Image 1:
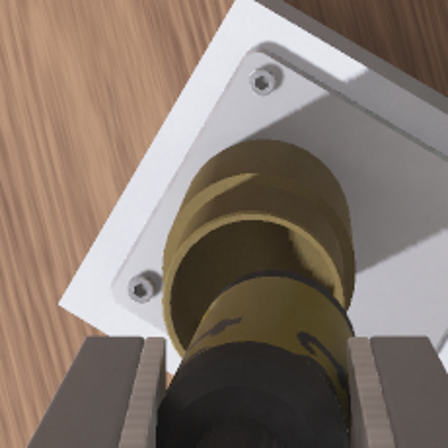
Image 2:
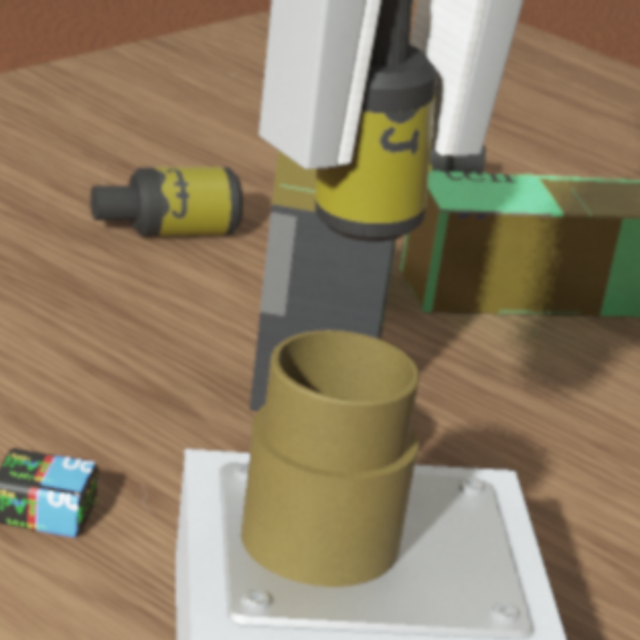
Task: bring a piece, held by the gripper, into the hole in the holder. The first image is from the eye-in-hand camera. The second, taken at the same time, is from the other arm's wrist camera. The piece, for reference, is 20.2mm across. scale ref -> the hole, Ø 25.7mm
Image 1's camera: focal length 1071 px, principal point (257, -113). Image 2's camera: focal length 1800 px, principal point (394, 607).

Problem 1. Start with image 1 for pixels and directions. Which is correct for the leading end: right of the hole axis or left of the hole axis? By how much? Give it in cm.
right, 0.4 cm

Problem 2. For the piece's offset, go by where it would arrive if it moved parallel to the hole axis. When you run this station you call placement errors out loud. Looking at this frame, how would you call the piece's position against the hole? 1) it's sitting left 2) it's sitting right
2

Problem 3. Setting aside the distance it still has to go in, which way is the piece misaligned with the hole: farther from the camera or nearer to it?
Nearer

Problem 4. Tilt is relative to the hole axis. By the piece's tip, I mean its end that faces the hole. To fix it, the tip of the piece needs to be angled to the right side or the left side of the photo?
It needs to be angled to the left side.

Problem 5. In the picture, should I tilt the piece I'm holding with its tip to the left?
Yes

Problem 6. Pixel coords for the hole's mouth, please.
(253, 304)

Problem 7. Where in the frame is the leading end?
(279, 344)

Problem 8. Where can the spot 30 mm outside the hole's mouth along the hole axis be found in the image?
(240, 395)

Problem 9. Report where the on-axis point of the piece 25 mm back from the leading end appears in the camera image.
(251, 438)

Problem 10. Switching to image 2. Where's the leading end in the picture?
(369, 221)

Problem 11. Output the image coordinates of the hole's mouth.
(345, 365)

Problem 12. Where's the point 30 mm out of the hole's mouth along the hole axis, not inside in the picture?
(367, 217)

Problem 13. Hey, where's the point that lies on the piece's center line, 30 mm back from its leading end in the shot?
(379, 62)

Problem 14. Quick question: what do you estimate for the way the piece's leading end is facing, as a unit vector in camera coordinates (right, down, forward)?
[-0.06, 0.79, 0.61]

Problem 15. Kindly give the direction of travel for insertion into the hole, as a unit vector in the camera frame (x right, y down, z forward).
[-0.14, 0.80, 0.58]

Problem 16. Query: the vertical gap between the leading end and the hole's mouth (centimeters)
2.6 cm

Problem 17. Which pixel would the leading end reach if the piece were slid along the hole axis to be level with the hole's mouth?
(350, 349)

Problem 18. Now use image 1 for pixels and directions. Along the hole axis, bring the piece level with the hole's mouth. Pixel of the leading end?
(284, 272)

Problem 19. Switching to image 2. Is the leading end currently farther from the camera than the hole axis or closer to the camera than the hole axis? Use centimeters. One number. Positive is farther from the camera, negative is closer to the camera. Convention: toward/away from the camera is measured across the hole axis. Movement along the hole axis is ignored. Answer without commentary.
0.7
